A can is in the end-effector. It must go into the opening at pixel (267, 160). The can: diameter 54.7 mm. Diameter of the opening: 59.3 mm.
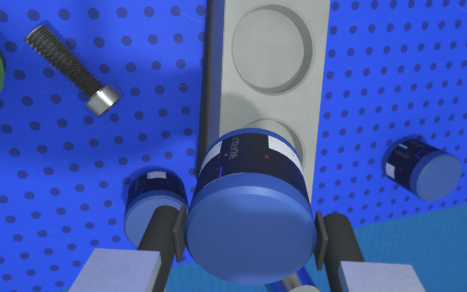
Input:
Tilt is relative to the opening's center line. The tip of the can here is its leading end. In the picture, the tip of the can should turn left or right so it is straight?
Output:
left

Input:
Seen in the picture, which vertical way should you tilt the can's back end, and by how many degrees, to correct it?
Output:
Up, 19°

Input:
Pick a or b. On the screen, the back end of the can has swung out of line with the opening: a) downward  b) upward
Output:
a

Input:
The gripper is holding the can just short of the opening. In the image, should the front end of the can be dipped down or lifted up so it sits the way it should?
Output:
down

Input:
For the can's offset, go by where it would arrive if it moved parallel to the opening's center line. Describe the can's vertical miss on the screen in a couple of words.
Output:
Too far up

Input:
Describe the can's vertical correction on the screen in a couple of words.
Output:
Move it down

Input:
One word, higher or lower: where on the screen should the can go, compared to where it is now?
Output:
lower

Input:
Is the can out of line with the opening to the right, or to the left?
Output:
left

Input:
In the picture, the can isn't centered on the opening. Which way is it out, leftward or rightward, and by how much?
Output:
Leftward, 26.9 mm

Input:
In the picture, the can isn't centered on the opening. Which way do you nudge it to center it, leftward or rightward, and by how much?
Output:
Rightward, 26.9 mm
